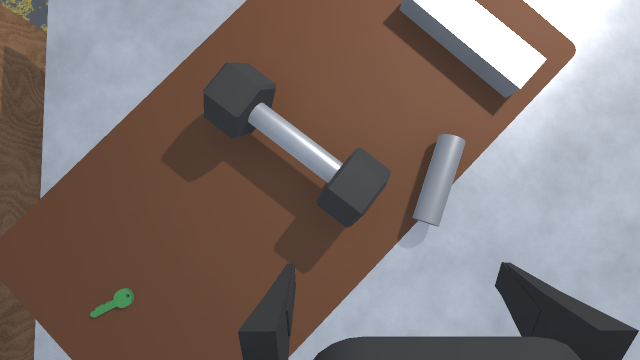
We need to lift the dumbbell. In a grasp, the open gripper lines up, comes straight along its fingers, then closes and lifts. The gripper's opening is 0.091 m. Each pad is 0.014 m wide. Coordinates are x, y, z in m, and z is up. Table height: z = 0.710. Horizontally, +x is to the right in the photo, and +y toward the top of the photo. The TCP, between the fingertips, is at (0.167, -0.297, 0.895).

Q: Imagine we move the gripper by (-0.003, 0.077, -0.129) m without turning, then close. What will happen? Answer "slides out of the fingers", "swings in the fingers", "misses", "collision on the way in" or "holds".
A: slides out of the fingers

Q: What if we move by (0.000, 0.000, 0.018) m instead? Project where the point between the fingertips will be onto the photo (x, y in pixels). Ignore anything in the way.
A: (406, 284)

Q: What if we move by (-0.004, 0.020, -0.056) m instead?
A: (368, 223)

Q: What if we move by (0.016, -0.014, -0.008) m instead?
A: (425, 300)

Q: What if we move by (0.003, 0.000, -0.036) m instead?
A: (386, 261)

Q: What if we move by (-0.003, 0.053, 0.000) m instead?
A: (387, 157)

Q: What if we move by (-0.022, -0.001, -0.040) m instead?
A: (342, 260)

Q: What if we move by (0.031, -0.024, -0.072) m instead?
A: (418, 288)

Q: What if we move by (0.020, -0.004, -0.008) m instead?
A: (434, 279)
